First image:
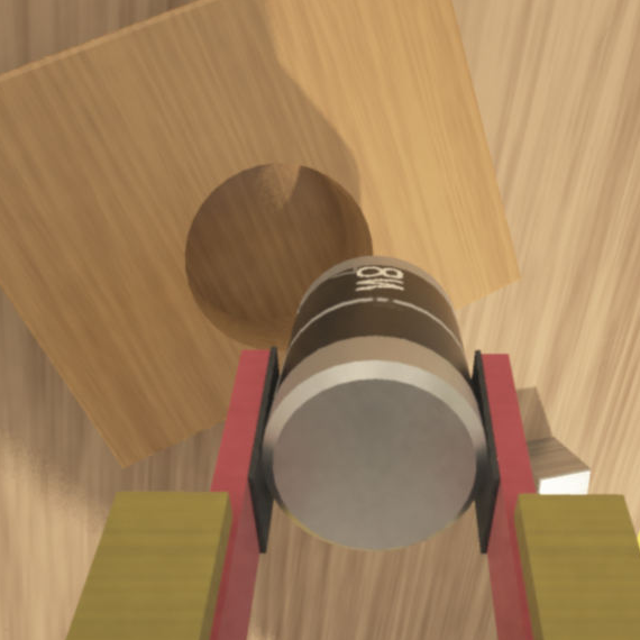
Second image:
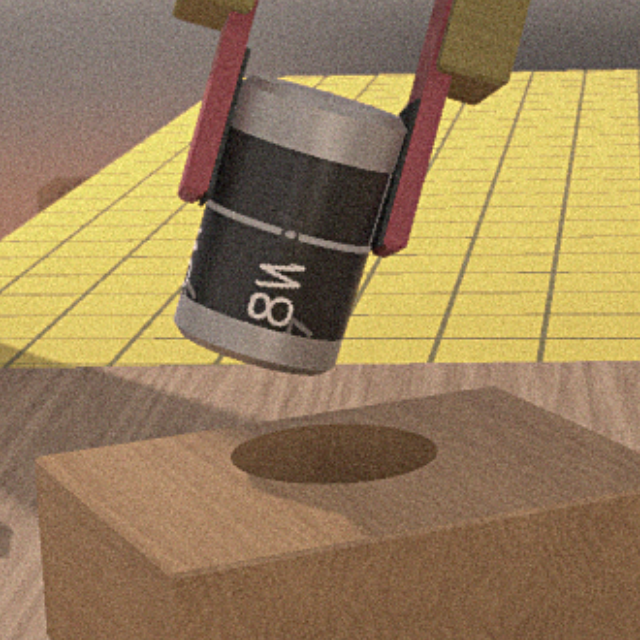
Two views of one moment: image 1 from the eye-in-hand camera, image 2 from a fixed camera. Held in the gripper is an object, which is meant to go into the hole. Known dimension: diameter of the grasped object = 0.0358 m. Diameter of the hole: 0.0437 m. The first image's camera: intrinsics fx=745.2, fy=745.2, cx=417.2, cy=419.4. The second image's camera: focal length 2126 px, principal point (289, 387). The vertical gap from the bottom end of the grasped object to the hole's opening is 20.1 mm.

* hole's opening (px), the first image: (283, 262)
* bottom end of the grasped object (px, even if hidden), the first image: (376, 331)
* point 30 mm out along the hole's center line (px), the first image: (316, 300)
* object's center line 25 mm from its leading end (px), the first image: (376, 381)
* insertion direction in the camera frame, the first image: [-0.36, -0.43, 0.83]
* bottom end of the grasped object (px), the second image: (251, 350)
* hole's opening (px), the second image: (334, 452)
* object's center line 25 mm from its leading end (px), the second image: (284, 238)
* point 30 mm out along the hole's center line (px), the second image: (329, 313)
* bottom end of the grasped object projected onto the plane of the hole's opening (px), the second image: (255, 441)
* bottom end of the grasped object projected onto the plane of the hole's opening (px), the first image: (350, 304)
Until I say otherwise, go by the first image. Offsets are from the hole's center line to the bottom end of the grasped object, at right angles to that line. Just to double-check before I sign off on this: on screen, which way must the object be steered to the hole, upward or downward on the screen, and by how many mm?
Upward, 12 mm
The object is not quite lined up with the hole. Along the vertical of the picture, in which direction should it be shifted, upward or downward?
Upward
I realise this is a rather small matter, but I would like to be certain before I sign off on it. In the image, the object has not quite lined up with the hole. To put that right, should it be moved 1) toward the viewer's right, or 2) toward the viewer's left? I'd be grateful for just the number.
2
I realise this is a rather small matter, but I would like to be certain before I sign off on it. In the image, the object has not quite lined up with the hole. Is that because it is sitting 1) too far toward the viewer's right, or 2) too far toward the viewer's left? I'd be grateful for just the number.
1
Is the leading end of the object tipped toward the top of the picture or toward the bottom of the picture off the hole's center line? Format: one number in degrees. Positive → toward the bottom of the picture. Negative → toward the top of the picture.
-2
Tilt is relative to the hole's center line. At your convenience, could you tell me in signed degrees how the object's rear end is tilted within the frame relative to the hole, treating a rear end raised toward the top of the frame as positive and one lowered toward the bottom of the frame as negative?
-2°
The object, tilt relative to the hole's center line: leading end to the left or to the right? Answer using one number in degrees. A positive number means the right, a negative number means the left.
19
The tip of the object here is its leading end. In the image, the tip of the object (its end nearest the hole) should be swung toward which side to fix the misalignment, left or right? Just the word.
left
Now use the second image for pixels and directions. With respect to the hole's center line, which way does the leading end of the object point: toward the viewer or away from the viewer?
toward
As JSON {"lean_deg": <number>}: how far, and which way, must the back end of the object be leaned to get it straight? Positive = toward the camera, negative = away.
{"lean_deg": 4}
